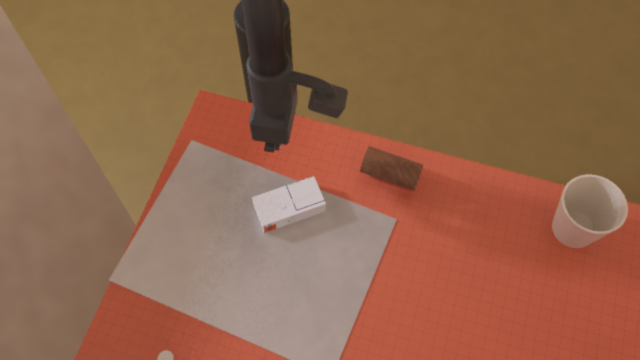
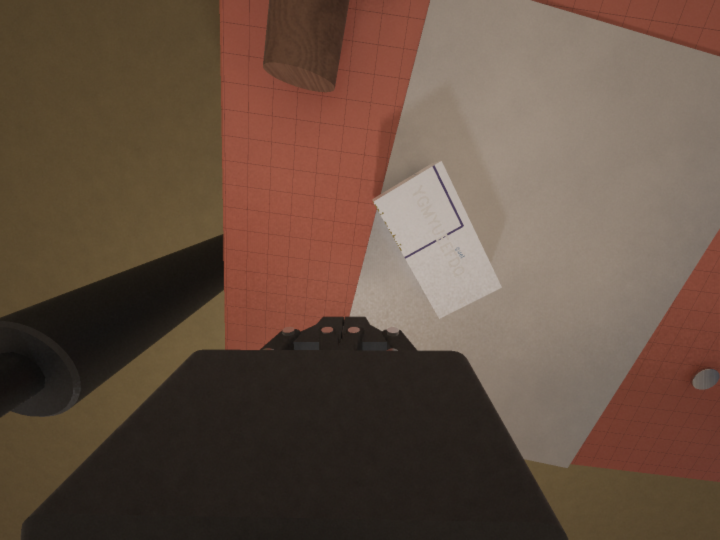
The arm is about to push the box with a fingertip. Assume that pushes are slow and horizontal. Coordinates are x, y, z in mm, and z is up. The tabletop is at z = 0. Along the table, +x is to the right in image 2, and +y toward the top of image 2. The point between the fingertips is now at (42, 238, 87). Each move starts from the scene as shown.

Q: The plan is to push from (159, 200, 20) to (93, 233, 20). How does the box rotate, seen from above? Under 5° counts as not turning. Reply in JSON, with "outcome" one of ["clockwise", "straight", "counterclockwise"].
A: {"outcome": "clockwise"}

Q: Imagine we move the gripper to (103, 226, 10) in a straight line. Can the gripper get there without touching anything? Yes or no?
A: No

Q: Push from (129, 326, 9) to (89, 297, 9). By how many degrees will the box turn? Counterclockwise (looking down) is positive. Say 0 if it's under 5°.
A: 30

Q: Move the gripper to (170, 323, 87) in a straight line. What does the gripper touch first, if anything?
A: Nothing

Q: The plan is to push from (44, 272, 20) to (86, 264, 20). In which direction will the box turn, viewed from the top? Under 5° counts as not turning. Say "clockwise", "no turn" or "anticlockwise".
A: clockwise
